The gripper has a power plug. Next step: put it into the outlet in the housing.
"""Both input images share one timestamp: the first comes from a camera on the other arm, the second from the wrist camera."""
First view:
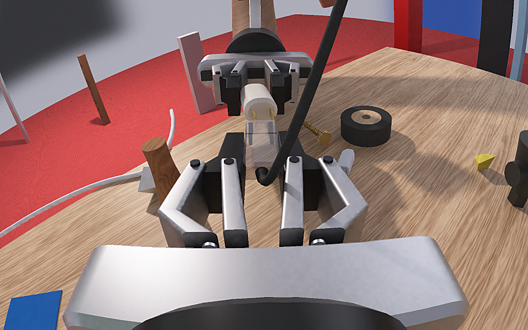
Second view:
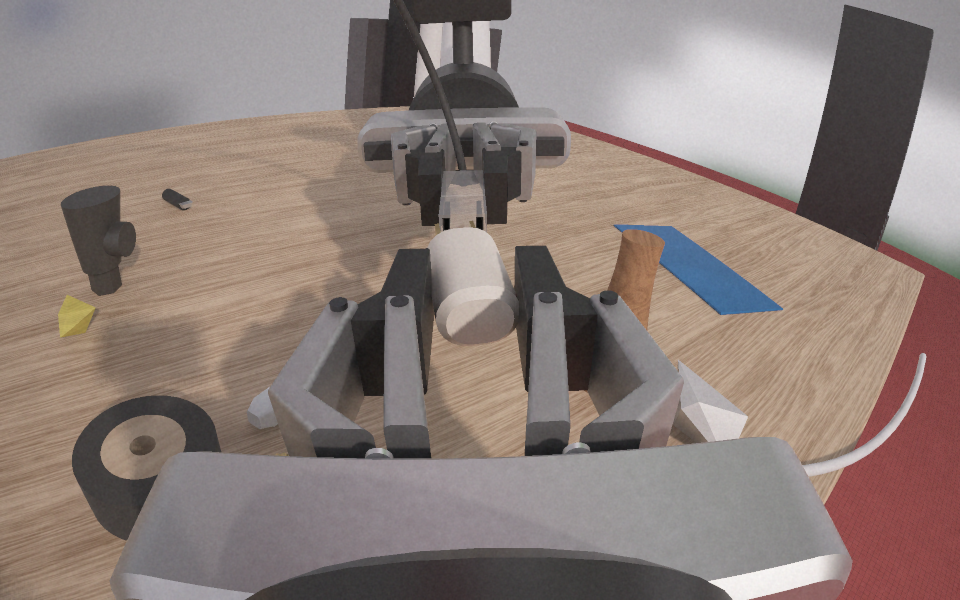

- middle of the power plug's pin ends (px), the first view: (265, 121)
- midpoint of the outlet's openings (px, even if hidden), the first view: (260, 127)
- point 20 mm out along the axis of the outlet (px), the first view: (260, 115)
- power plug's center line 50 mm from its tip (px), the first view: (255, 97)
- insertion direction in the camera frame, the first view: [0.02, 0.52, -0.85]
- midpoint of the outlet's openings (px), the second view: (463, 226)
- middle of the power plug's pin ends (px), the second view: (454, 229)
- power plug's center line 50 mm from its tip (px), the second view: (475, 303)
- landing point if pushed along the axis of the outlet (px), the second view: (454, 223)
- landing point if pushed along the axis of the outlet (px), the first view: (265, 125)
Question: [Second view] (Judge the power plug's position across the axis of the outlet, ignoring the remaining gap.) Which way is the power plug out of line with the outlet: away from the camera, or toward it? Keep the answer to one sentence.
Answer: It is out of line toward the camera.
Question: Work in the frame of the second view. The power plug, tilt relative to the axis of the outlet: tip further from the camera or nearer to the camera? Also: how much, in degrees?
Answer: 0.0 deg
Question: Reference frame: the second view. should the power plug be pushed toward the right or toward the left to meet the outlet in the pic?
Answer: toward the right
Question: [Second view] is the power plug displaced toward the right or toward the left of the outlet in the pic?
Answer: toward the left
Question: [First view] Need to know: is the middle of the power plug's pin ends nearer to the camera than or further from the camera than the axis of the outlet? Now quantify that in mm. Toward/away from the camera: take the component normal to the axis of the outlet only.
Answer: nearer, 1.4 mm
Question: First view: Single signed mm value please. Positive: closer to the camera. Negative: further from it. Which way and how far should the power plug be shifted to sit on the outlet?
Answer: -1.4
